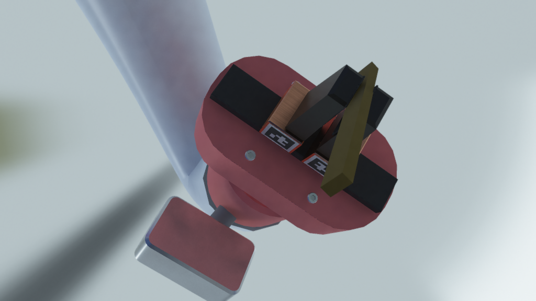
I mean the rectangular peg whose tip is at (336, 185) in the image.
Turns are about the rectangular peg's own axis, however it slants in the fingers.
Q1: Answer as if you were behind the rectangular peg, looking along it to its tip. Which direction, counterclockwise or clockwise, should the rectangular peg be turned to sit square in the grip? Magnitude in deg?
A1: Clockwise, 11°
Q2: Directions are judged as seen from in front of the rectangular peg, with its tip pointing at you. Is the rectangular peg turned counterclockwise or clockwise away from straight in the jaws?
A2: Clockwise
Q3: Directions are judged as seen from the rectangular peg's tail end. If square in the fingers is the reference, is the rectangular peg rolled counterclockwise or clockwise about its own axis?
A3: Counterclockwise
